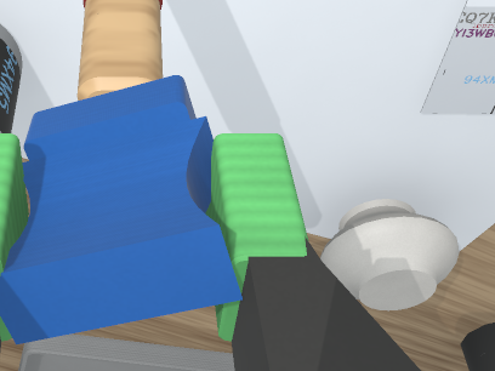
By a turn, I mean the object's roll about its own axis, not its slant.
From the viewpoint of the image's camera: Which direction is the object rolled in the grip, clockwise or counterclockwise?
counterclockwise
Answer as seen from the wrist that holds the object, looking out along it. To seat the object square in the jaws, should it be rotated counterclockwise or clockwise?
clockwise
